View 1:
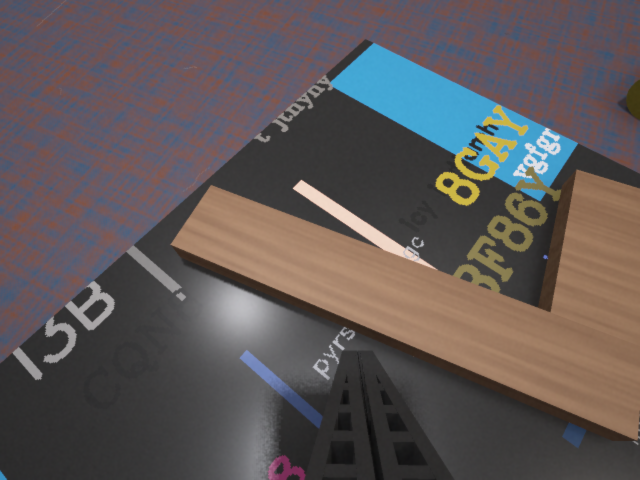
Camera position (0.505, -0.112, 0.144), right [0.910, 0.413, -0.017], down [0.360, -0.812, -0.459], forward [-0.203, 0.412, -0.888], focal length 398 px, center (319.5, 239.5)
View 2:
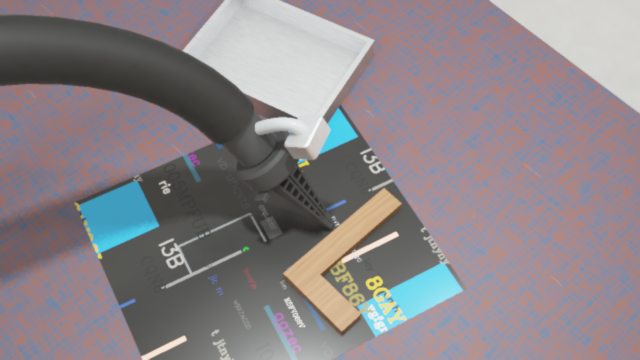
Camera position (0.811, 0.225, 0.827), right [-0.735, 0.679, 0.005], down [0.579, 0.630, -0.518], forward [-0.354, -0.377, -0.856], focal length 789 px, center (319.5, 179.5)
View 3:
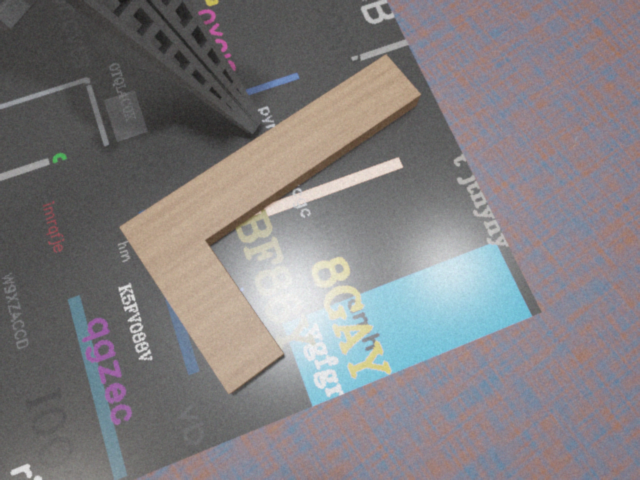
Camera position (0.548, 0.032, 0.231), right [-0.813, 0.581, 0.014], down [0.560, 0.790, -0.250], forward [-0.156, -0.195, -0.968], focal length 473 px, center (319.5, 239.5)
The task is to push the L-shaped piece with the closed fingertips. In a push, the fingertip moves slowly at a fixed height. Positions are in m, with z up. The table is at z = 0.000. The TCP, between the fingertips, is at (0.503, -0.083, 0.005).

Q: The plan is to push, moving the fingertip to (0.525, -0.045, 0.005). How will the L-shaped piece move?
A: It slides along with almost no turn.

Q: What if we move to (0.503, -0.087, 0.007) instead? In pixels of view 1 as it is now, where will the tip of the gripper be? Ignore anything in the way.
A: (353, 365)

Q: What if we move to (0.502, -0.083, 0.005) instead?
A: (354, 355)

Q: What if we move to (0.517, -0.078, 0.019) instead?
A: (408, 353)
